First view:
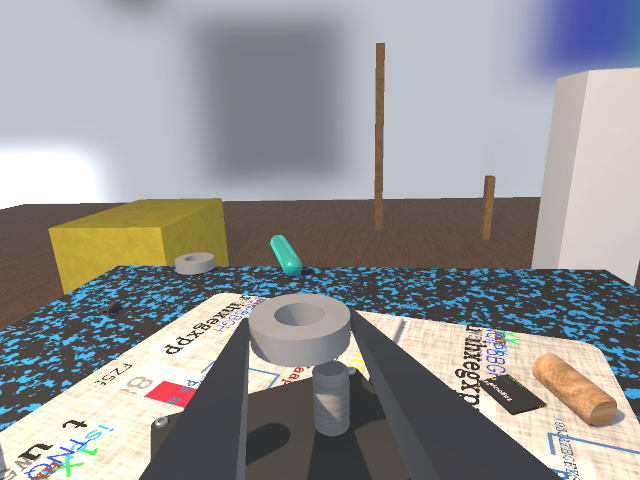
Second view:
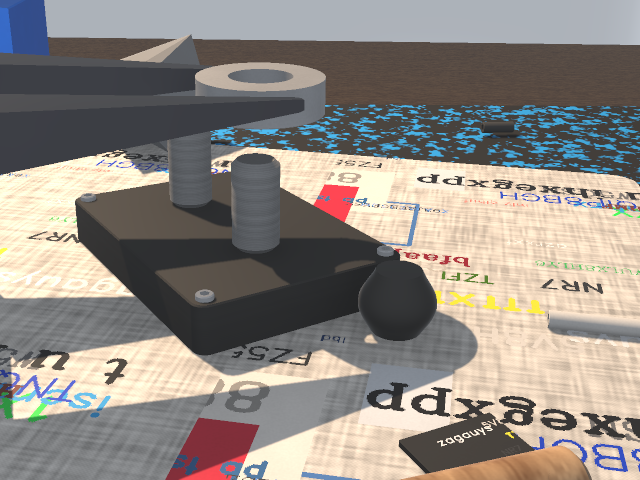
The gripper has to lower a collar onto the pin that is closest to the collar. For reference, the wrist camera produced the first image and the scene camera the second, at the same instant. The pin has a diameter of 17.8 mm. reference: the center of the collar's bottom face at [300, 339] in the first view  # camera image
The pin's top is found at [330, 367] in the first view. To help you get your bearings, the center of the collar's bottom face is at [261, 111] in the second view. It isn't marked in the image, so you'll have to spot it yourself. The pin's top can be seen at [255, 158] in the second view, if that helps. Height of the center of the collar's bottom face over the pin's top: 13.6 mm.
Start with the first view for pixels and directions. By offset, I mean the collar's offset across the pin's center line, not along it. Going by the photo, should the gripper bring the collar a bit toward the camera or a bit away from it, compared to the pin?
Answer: A bit toward the camera, 4.3 mm.

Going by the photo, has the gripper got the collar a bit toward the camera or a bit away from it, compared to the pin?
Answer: A bit away from the camera, 4.3 mm.
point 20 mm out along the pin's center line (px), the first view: [329, 330]
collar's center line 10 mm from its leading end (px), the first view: [299, 320]
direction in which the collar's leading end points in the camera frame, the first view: [0.02, 0.95, 0.31]
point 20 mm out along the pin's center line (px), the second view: [255, 104]
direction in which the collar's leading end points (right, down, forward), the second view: [-0.02, 0.92, 0.40]
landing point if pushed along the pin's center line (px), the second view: [261, 147]
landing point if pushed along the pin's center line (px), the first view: [301, 363]

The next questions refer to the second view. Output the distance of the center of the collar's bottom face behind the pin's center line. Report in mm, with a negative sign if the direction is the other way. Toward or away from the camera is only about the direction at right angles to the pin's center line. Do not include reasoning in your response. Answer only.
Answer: 14.3

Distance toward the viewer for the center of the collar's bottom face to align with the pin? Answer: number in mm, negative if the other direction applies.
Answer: 14.3
